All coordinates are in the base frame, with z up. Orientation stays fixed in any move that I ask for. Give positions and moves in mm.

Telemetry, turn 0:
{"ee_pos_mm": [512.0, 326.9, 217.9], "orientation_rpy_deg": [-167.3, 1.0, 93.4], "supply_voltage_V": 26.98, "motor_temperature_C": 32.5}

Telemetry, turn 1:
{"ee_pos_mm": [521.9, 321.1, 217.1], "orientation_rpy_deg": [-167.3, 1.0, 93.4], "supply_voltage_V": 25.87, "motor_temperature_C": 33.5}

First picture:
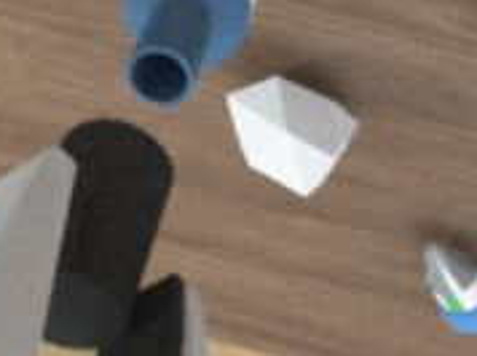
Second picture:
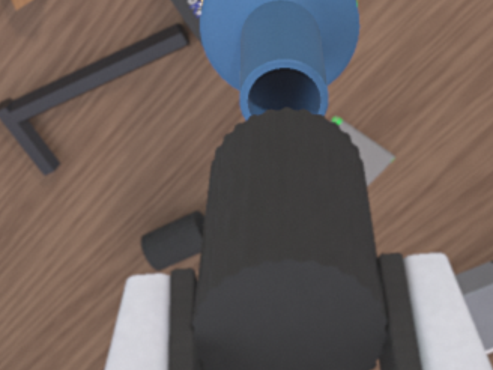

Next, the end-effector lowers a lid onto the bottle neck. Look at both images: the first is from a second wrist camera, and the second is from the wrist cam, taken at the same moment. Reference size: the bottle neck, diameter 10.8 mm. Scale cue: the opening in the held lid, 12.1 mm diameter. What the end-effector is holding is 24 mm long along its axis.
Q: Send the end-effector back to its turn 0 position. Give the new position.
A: [512.0, 326.9, 217.9]
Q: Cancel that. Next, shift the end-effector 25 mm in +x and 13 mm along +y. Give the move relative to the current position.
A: [25.0, 13.0, 0.0]
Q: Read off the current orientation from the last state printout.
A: [-167.3, 1.0, 93.4]
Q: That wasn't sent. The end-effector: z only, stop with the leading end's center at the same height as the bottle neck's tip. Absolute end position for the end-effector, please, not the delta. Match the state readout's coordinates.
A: [521.9, 321.1, 197.6]
